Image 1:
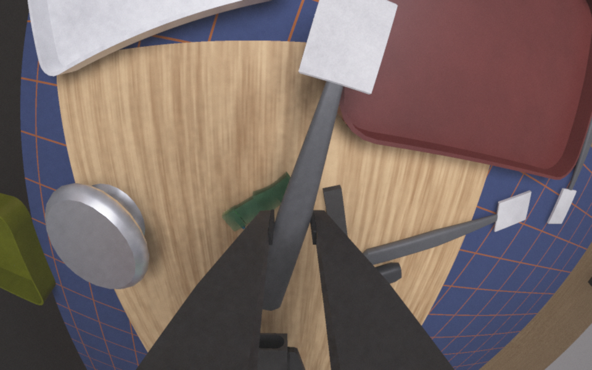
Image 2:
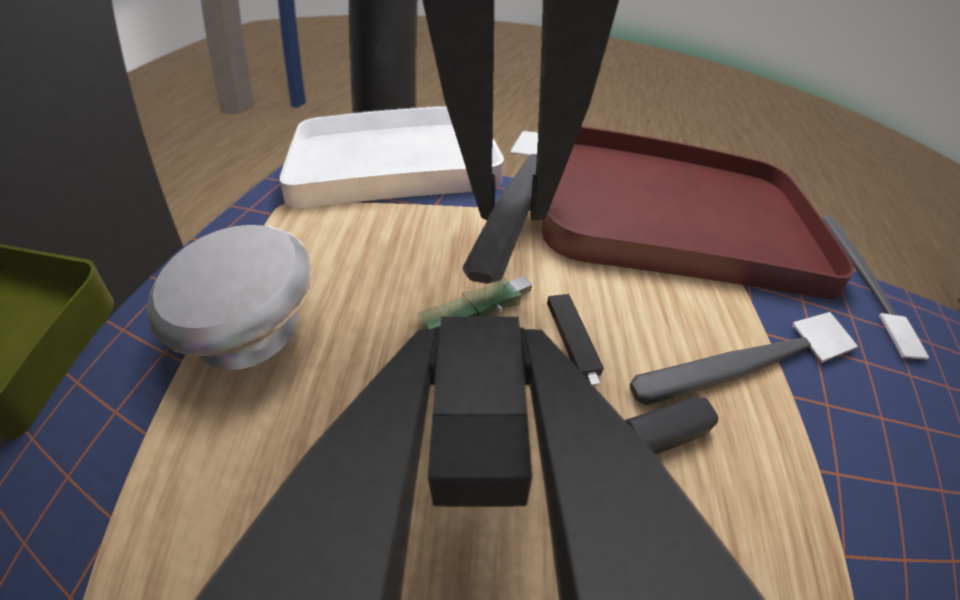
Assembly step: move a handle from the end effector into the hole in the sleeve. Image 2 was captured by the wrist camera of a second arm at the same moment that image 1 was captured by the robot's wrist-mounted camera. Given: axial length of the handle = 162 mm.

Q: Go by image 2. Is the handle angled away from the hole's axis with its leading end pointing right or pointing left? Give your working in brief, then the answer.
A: Leading end at (479, 277)
50 mm back along its center line: (509, 213)
If it were straight, that would be at (479, 211)
The difference has a component of 29.6 px right
At about 2.24 px/mm, that's 29.6 / 2.24 = 13.2 mm
Its back end leans asin(13.2 / 50) = 15° that way, so its leading end points left
Final answer: left

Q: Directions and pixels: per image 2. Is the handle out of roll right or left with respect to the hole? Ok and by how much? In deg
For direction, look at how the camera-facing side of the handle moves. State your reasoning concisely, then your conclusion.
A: Across its leading end, its midline runs from (467, 275) to (492, 279)
Matched to the hole, that would run from (467, 275) to (492, 279)
So it's rolled about 0°
Final answer: 0°

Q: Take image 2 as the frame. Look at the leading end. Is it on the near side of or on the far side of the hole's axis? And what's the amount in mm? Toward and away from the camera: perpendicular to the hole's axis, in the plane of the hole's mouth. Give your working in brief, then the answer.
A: Image 2: leading end at (479, 277), hole at (479, 333)
Image 1: leading end at (265, 307), hole at (268, 341)
Let g be the gap along the axis, d the offset away from image 2's camera, and s the offset to the right in image 2
s ≈ -0.1 mm
In image 2 it looks 20.1 mm out along the axis: 0.69 g - 0.72 d = 20.1
In image 1 it looks 20.0 mm out along the axis: 0.6 g + 0.8 d - 0.11 s = 20.0
Solving: g = 31.0 mm, d = 1.8 mm
Final answer: far side, 1.8 mm
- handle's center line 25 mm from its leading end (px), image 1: (275, 275)
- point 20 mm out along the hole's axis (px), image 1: (266, 321)
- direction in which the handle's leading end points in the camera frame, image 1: [-0.27, 0.89, 0.36]
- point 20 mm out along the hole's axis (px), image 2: (479, 293)
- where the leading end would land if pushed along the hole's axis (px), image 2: (479, 338)
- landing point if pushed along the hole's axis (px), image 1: (269, 339)

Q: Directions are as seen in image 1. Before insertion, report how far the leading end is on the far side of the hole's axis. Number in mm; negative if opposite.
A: 1.8

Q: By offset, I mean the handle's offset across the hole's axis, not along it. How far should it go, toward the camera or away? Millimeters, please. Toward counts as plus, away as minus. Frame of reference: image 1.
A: +1.8 mm
